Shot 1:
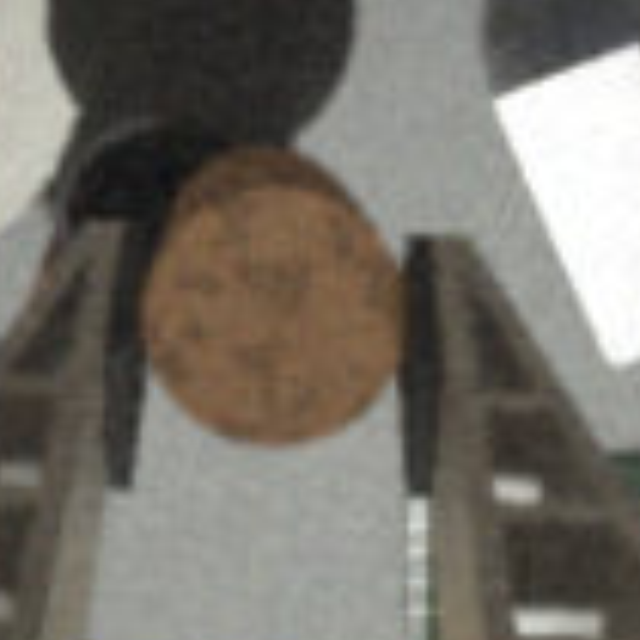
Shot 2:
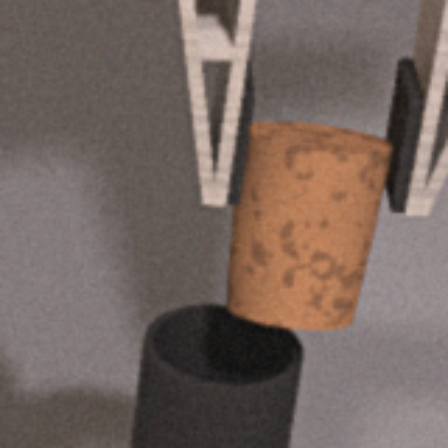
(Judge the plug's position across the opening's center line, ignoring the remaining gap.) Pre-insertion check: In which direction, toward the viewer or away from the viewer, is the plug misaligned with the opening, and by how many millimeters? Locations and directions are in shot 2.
Away from the viewer, 3.0 mm
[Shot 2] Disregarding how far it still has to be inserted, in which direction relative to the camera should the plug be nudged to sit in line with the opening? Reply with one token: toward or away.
toward
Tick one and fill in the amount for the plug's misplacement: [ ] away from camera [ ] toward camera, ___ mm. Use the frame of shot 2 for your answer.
Away from camera, 3.0 mm
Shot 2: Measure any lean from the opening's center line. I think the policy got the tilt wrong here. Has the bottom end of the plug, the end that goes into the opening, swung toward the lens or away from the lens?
toward
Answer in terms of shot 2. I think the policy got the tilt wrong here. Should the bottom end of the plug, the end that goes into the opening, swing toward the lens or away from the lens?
away
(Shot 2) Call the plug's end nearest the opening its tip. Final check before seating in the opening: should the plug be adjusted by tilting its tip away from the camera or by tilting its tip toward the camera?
It should be adjusted by tilting its tip 18° away from the camera.
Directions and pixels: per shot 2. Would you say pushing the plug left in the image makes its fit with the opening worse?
No
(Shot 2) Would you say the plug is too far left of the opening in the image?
No
